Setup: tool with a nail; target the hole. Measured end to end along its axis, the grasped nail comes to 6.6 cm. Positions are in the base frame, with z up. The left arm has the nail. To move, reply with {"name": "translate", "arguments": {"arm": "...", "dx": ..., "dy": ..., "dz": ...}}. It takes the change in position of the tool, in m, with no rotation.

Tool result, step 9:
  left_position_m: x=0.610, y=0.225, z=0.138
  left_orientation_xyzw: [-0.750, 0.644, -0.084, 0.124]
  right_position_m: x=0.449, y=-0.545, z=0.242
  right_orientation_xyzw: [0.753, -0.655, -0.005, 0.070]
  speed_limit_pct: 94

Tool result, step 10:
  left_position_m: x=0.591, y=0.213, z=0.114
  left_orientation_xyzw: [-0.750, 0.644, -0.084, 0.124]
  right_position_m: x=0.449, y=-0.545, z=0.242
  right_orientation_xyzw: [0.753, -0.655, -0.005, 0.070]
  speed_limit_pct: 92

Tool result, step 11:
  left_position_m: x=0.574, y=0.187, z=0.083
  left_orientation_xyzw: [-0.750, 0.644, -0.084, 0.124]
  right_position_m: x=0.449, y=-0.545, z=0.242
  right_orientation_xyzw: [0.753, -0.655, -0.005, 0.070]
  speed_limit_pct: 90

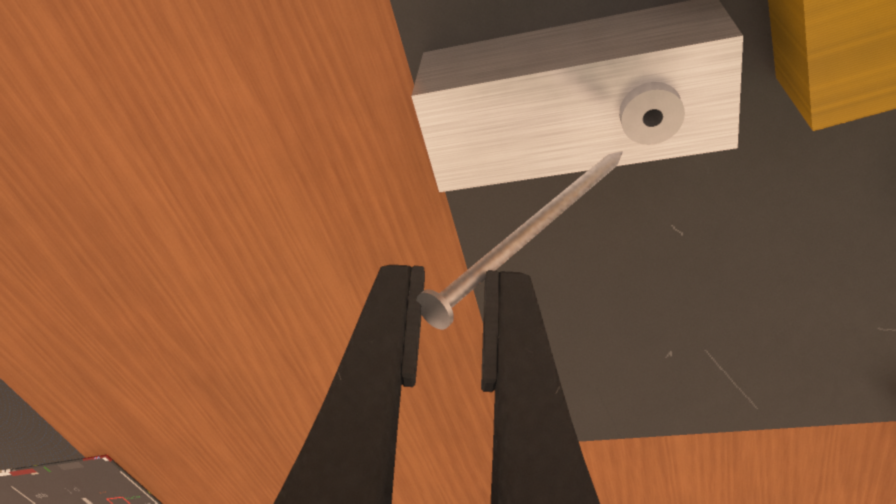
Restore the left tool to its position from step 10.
{"name": "translate", "arguments": {"arm": "left", "dx": 0.017, "dy": 0.026, "dz": 0.031}}

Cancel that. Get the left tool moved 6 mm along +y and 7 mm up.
{"name": "translate", "arguments": {"arm": "left", "dx": 0.000, "dy": 0.006, "dz": 0.007}}
